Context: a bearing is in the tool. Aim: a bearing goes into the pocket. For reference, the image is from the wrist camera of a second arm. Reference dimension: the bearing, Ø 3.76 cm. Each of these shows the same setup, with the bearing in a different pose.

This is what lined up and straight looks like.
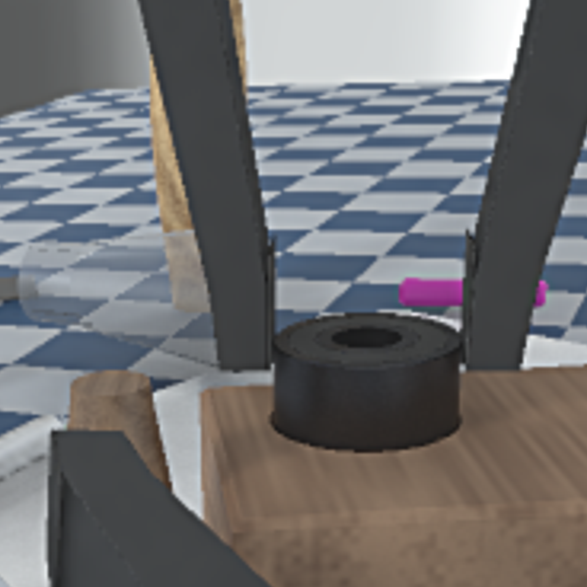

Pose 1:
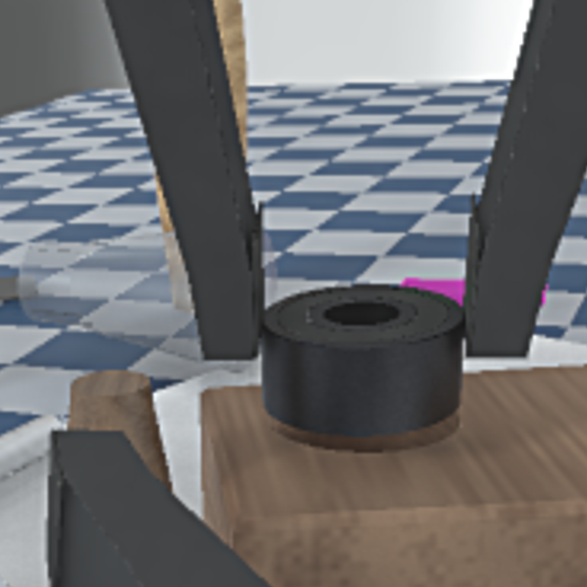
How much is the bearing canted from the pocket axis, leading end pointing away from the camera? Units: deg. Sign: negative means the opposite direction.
2
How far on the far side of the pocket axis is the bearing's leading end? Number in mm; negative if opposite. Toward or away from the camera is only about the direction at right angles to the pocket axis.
-17

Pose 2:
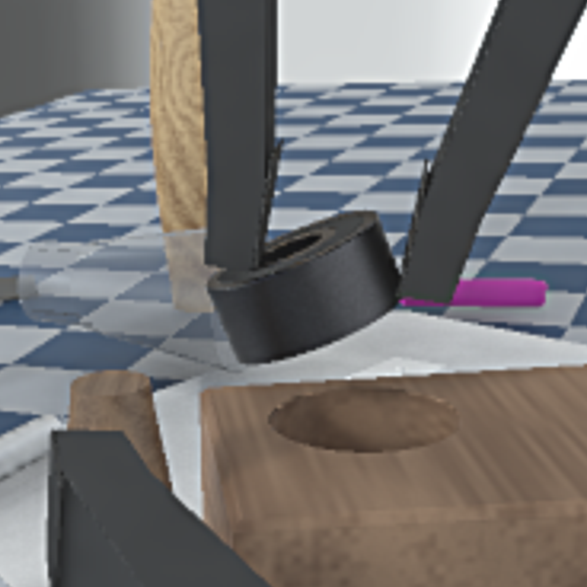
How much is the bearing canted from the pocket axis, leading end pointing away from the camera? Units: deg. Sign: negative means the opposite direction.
-1
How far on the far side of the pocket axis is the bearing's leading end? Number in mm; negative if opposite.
9

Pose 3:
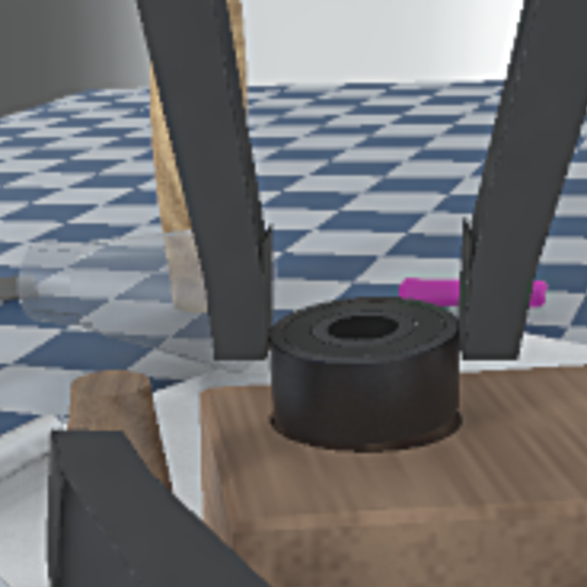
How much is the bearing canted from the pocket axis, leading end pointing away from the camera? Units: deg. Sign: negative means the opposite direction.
4
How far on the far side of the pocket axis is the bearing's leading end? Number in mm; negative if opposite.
0

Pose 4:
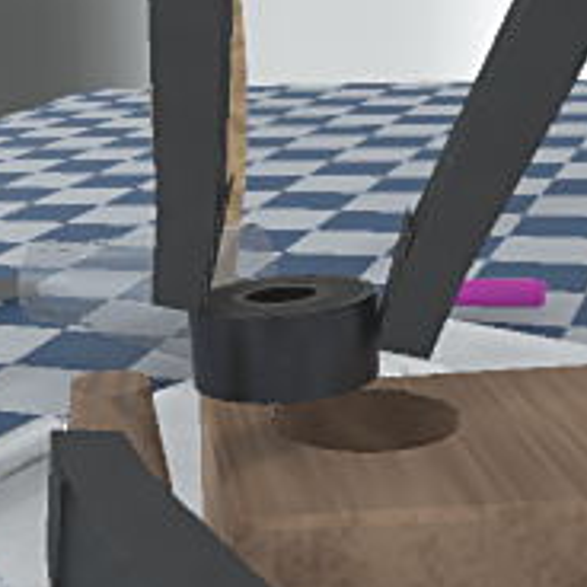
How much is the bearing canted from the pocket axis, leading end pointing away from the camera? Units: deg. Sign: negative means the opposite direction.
-3
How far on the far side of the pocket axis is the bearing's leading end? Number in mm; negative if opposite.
-4

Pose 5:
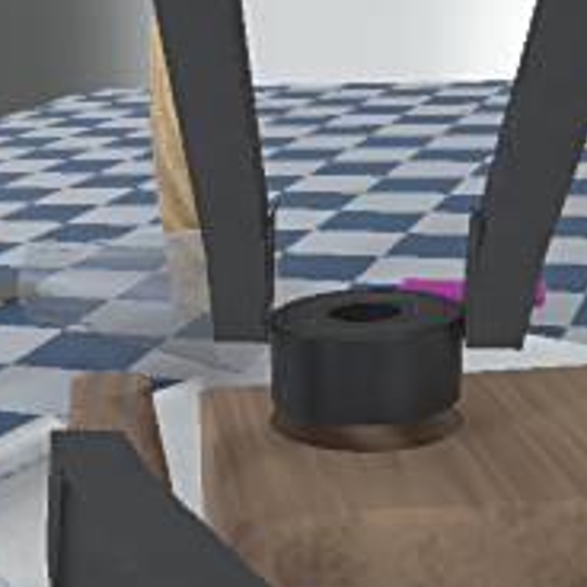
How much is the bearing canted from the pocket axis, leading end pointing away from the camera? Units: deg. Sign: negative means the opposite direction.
0
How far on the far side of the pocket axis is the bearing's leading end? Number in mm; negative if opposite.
-4

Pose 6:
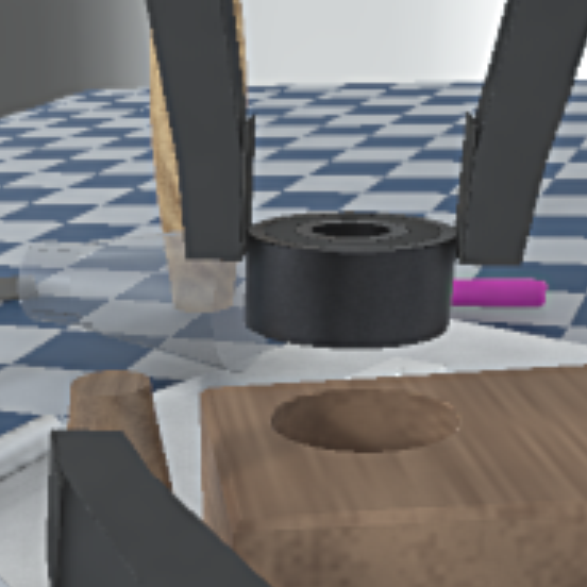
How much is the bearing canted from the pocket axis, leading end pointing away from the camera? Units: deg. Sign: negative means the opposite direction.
-2
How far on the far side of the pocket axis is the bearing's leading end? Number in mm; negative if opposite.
-20

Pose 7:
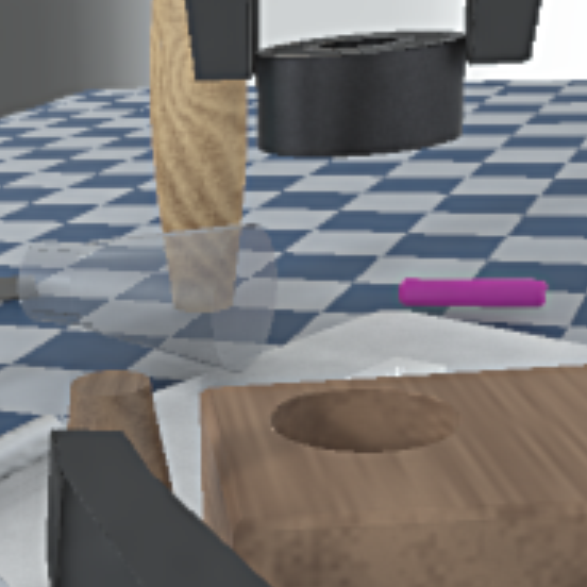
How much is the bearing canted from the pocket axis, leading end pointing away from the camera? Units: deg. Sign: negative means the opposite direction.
0
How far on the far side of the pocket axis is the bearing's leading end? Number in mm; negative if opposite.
-4
